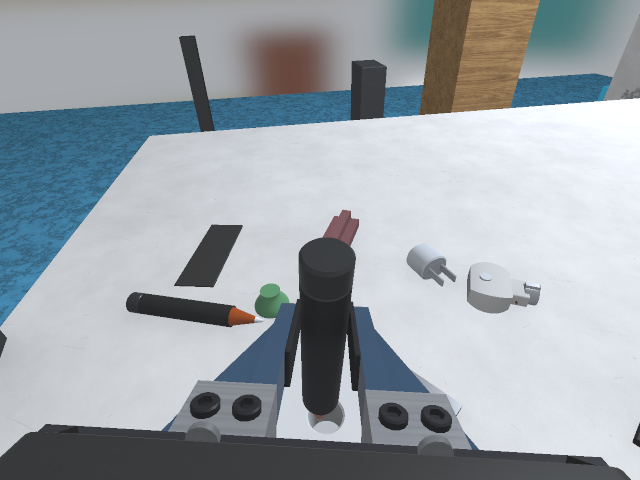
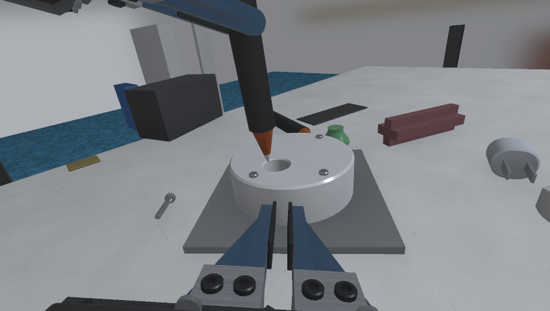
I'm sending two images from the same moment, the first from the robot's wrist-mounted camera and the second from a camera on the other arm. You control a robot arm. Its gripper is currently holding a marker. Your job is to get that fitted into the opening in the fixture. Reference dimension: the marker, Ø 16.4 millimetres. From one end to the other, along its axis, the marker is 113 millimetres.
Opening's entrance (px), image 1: (325, 414)
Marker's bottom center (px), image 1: (319, 419)
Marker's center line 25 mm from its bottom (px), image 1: (320, 396)
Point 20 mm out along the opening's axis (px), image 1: (324, 392)
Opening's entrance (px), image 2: (276, 164)
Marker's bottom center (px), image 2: (268, 161)
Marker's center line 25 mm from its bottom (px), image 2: (262, 126)
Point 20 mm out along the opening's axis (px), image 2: (273, 136)
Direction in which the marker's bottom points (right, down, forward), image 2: [0.13, 0.85, 0.51]
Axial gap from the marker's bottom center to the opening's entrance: 3 mm
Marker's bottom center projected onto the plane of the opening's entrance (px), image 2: (268, 165)
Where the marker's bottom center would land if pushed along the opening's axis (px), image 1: (319, 422)
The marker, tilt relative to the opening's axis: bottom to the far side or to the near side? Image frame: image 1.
Far side
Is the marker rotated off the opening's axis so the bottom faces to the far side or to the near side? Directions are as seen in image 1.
Far side
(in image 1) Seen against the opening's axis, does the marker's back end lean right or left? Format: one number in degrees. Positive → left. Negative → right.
-3
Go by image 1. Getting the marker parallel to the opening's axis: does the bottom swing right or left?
Right
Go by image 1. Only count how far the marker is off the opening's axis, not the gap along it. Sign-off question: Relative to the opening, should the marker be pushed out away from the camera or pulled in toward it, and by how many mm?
Out away from the camera, 4 mm
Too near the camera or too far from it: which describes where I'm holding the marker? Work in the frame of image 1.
Too near the camera.
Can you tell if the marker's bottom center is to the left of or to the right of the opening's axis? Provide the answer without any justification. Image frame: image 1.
Left
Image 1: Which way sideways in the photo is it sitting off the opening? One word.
left
